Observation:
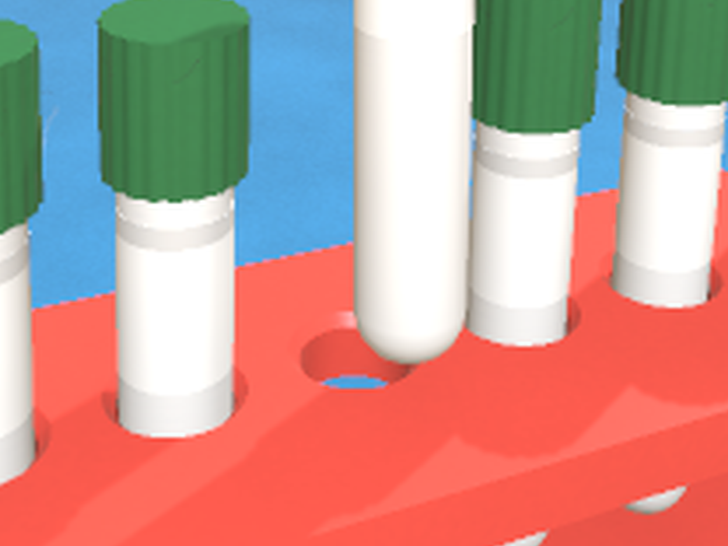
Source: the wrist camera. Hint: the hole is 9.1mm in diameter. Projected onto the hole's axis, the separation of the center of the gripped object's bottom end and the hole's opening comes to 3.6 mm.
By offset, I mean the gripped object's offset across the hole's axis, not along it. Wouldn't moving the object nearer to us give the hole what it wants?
No

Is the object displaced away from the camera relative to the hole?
No

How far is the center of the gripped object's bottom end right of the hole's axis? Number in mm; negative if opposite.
4.2

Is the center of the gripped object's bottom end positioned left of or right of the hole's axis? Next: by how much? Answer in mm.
4.2 mm right

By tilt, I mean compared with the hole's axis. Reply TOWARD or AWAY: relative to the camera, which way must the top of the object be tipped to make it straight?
TOWARD

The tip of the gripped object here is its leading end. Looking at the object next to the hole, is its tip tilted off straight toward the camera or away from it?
Its tip is tilted off toward the camera.

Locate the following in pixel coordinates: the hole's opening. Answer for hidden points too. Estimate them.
(355, 348)

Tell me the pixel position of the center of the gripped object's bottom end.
(409, 354)

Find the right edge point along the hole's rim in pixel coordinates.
(412, 350)

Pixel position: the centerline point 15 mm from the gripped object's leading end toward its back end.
(411, 170)
